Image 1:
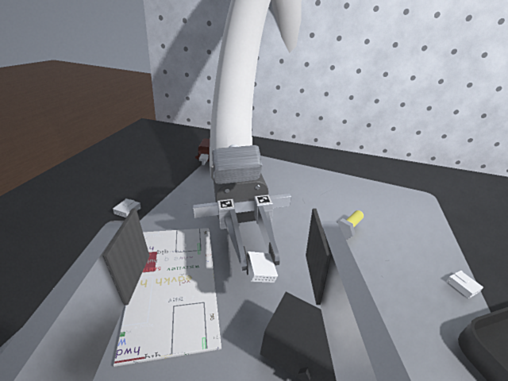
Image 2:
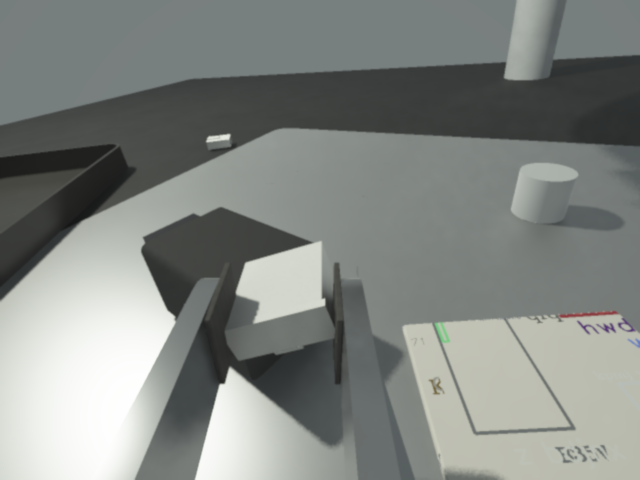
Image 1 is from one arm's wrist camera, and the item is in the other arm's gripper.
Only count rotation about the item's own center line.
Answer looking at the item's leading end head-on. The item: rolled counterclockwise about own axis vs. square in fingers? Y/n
No
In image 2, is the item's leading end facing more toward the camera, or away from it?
Away
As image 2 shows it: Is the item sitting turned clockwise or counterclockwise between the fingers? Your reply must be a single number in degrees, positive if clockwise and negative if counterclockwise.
-18.8
